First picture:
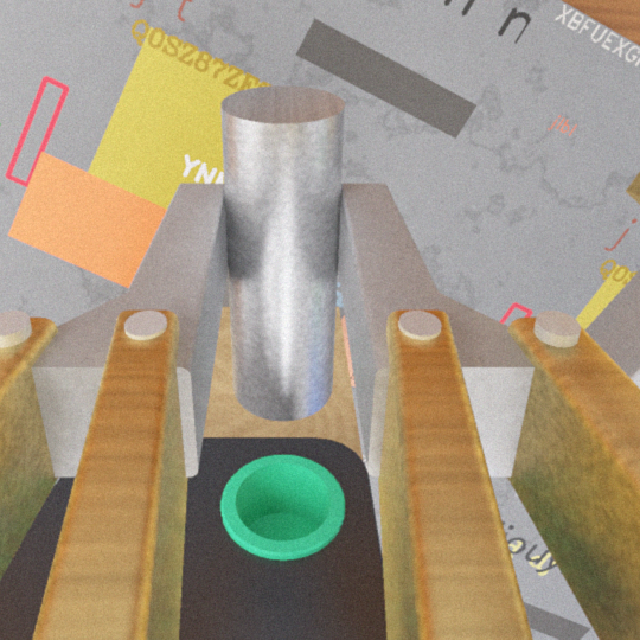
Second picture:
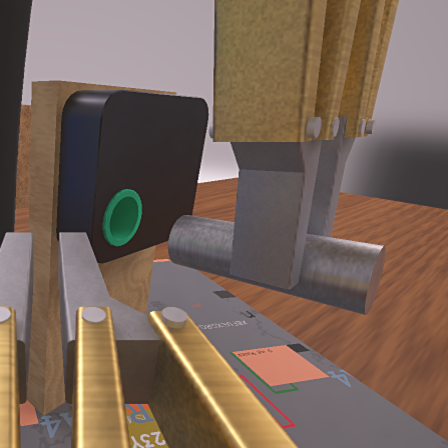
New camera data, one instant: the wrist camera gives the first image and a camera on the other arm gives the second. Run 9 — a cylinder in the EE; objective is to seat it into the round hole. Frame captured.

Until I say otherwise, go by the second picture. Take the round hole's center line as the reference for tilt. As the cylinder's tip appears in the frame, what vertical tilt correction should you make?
Tip tilted up
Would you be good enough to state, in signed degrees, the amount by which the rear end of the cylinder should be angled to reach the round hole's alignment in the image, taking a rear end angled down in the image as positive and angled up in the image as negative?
+5°
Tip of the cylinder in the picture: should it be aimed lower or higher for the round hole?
higher
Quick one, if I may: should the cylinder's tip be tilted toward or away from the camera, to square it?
Toward
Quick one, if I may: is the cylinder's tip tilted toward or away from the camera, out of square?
Away
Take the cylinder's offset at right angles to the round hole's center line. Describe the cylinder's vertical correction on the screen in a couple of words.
Move it up
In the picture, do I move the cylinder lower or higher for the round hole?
Move it higher in the picture.
